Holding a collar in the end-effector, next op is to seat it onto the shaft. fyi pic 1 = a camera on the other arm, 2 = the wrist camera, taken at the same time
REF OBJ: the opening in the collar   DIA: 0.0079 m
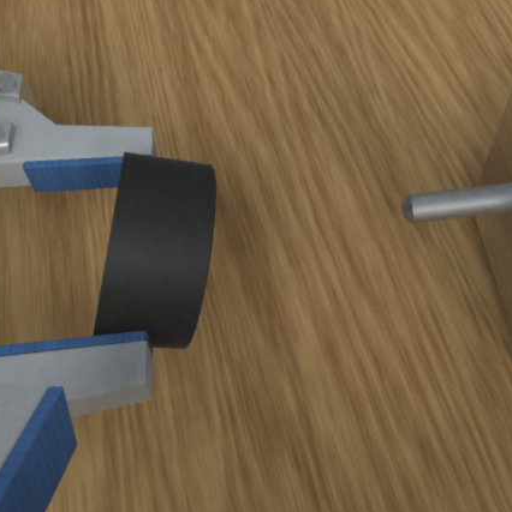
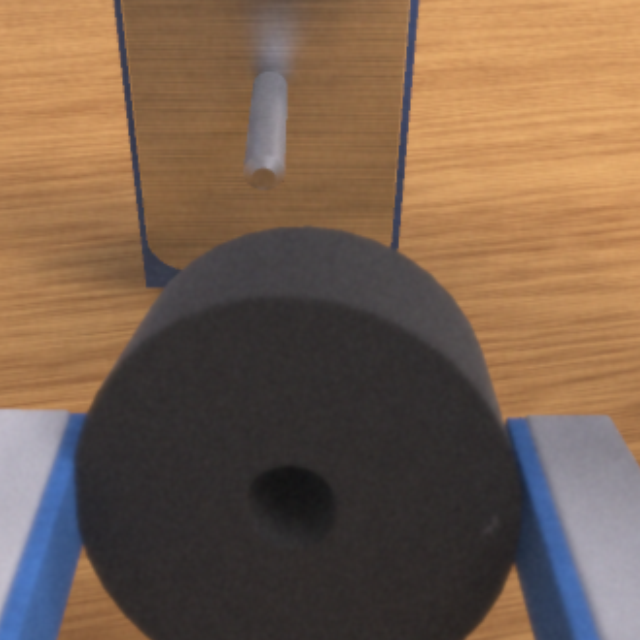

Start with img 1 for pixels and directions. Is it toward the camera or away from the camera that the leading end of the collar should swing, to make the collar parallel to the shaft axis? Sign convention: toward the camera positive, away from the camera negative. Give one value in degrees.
14
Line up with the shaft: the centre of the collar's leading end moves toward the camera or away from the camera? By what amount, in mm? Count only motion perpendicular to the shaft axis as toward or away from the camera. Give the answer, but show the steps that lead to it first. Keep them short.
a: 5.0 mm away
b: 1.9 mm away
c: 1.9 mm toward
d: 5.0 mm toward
Img 1: leading end at [197, 254], shaft at [403, 209]
Img 2: leading end at [306, 396], shaft at [263, 177]
Let g be the gap along the axis, d the offset away from img 1's camera, and s the offset downward in img 1
s ≈ 4.2 mm
In img 1 it looks 43.3 mm out along the axis: 0.98 g + 0.2 d = 43.3
In img 2 it looks 22.6 mm out along the axis: 0.55 g + 0.75 d + 0.36 s = 22.6
Solving: g = 45.2 mm, d = -5.0 mm
Answer: a
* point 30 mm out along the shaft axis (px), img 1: [270, 225]
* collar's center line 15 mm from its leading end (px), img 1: [121, 246]
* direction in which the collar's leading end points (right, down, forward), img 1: [0.93, 0.16, 0.33]
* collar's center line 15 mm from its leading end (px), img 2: [293, 488]
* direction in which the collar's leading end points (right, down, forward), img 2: [0.09, -0.19, 0.98]
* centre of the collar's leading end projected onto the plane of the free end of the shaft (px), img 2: [304, 163]
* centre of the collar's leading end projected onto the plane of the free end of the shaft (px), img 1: [410, 228]
